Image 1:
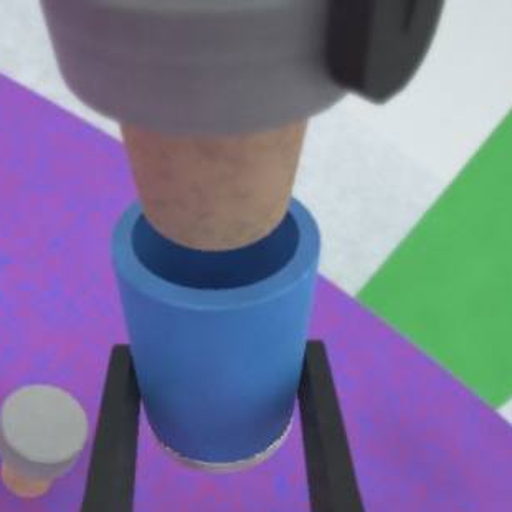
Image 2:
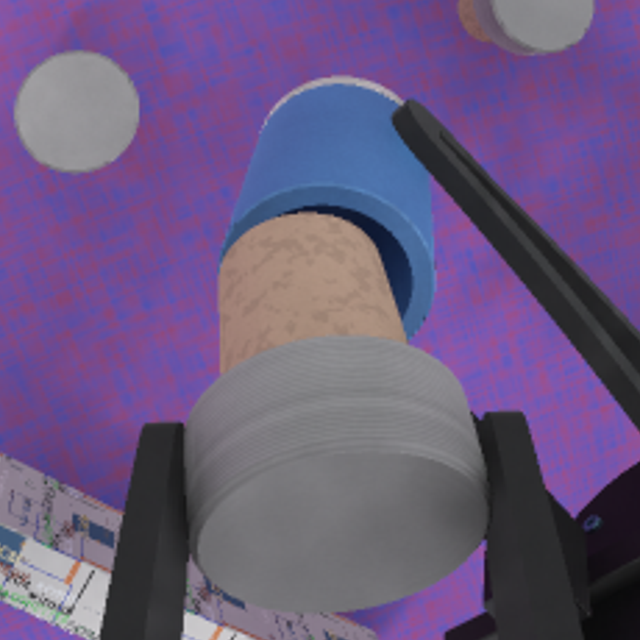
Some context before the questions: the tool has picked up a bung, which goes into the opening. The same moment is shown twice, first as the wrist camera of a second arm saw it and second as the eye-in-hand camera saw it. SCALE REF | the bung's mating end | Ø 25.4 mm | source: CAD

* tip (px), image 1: (214, 187)
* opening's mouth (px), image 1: (215, 231)
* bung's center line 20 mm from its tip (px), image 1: (213, 92)
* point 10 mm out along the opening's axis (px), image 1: (213, 177)
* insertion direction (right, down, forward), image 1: [0.02, 0.56, 0.83]
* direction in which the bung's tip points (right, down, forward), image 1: [0.01, 0.31, 0.95]
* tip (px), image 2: (300, 277)
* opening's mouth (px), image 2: (325, 282)
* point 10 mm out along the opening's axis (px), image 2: (321, 318)
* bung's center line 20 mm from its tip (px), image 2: (317, 378)
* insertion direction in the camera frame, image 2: [0.11, -0.69, 0.72]
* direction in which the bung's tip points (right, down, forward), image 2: [-0.10, -0.81, 0.57]
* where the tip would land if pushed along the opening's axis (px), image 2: (303, 261)
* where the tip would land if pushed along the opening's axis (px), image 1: (215, 212)
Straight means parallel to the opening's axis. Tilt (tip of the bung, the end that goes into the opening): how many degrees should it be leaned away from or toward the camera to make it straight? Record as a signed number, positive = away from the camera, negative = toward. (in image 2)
10°
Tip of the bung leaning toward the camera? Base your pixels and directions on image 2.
Yes
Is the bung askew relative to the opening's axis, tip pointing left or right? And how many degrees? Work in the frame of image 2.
13° left
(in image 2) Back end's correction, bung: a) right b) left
b
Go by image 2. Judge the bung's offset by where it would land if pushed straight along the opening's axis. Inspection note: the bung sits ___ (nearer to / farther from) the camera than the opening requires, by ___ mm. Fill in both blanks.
Nearer to, 3.1 mm
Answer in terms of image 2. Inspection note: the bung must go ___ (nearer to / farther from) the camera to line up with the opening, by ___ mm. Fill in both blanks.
Farther from, 3.1 mm
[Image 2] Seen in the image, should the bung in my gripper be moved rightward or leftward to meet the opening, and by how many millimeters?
Rightward, 3.8 mm
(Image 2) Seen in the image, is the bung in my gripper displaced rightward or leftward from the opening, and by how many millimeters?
Leftward, 3.8 mm
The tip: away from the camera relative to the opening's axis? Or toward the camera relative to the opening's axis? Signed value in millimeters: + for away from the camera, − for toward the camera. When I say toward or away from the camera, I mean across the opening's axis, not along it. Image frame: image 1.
4.9
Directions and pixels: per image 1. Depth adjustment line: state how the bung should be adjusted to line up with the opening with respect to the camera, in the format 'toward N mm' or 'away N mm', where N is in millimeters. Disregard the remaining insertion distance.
toward 4.9 mm
